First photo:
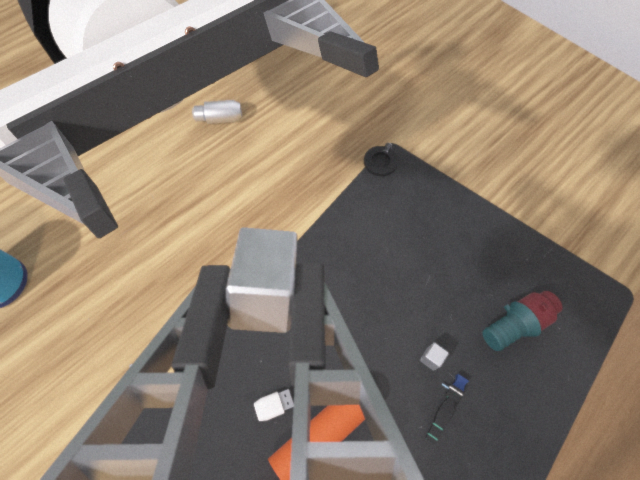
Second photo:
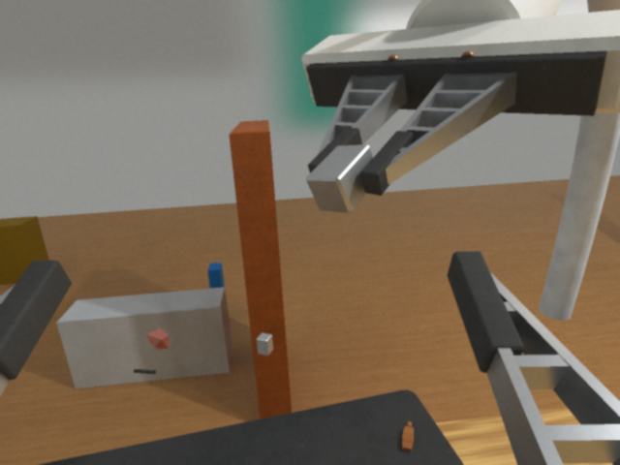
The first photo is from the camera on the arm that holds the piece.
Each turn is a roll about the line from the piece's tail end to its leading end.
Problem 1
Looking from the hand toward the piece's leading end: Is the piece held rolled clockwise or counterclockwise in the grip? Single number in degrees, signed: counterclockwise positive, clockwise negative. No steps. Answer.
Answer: -8

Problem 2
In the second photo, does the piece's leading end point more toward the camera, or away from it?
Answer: toward

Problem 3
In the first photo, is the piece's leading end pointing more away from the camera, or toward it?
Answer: away
